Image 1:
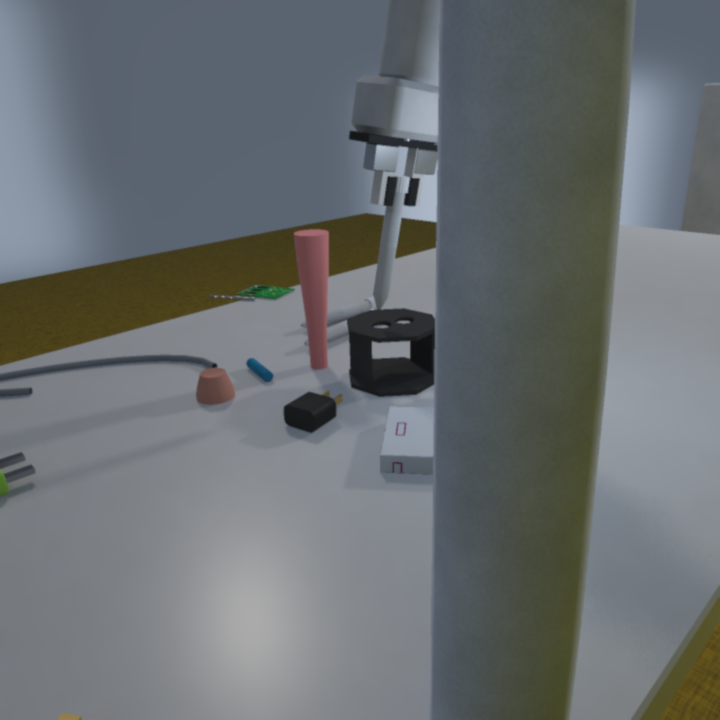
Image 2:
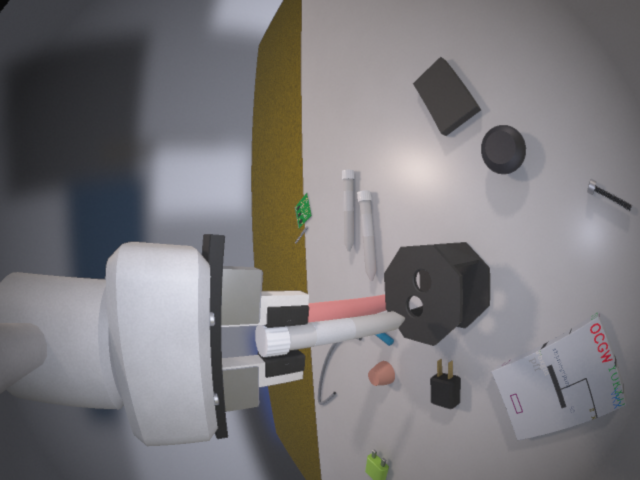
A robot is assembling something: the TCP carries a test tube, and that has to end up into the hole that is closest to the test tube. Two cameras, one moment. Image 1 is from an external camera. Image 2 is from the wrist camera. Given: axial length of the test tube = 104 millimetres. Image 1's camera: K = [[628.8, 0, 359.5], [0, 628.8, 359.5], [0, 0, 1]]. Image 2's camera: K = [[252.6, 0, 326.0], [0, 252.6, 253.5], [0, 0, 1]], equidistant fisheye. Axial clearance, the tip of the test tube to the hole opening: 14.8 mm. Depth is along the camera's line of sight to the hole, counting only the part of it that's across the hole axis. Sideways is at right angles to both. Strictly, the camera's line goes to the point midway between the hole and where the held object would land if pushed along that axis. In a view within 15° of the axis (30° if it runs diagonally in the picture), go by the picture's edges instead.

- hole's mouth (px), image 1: [380, 324]
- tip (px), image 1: [378, 309]
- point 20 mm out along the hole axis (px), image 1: [380, 300]
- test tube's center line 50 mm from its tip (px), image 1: [388, 247]
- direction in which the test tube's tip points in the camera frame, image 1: [-0.14, 0.93, 0.35]
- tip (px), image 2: [403, 318]
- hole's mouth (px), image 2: [414, 307]
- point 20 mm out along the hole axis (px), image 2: [395, 312]
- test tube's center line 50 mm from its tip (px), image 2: [350, 328]
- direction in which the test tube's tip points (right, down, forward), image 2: [0.81, 0.06, 0.58]
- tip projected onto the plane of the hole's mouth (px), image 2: [416, 314]
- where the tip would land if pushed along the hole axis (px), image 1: [379, 326]
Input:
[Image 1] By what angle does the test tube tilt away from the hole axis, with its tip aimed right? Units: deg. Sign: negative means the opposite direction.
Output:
-10
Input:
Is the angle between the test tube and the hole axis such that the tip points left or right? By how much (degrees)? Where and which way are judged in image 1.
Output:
left, 10°
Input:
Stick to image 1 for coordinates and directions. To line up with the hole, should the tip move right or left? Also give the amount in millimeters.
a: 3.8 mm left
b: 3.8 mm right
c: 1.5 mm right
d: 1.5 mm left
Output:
c
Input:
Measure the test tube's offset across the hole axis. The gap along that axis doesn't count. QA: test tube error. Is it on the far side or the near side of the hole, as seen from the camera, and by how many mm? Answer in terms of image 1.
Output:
Near side, 5.5 mm
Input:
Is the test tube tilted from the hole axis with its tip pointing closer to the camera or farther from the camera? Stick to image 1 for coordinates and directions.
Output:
closer
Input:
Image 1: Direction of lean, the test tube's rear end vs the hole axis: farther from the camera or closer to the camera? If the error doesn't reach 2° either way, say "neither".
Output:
neither
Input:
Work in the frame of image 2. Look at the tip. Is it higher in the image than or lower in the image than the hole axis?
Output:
lower
